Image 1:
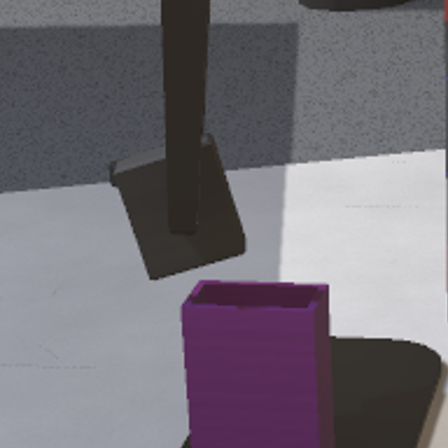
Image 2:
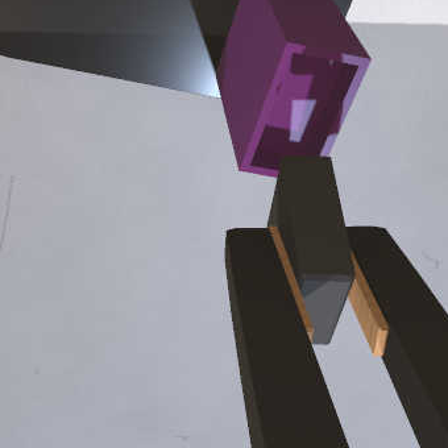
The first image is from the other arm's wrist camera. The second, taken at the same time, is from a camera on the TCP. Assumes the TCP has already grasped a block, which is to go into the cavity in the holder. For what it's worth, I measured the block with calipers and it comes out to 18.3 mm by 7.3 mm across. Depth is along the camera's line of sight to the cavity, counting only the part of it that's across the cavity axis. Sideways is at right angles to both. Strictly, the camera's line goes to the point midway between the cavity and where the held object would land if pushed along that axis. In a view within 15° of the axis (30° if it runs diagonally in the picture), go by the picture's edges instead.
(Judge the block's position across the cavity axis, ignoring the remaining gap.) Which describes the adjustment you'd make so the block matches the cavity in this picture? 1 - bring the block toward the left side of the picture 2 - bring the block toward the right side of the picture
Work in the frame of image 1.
2

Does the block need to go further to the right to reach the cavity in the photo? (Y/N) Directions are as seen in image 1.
Y

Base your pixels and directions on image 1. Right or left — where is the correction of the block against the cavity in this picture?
Right

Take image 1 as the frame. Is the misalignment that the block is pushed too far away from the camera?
Yes

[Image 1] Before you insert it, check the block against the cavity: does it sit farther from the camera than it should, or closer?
Farther

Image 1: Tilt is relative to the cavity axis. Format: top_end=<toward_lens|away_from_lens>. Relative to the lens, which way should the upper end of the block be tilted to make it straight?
top_end=toward_lens

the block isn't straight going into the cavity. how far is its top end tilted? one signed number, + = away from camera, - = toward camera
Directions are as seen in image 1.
+4°

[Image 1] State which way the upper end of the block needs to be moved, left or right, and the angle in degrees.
Right, 14 degrees

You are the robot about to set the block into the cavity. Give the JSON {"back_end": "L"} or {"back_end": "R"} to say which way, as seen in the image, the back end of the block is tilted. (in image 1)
{"back_end": "L"}

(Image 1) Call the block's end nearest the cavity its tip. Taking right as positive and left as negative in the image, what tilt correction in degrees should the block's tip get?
-14°
